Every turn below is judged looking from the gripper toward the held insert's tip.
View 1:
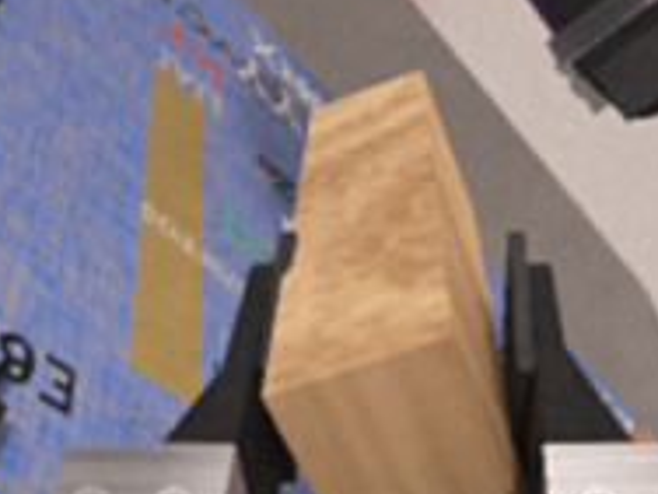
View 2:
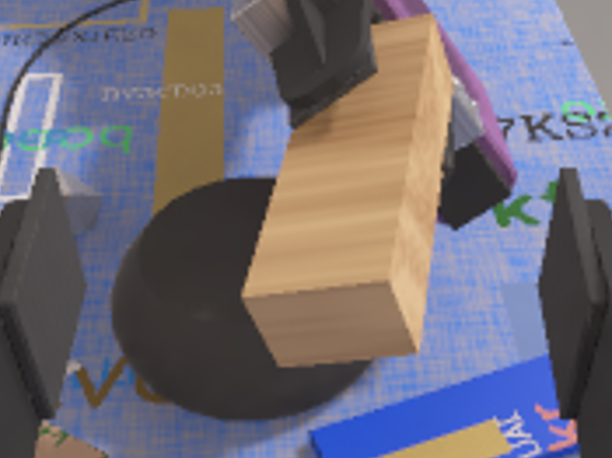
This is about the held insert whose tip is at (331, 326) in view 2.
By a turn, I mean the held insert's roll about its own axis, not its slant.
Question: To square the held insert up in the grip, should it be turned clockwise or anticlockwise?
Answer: clockwise
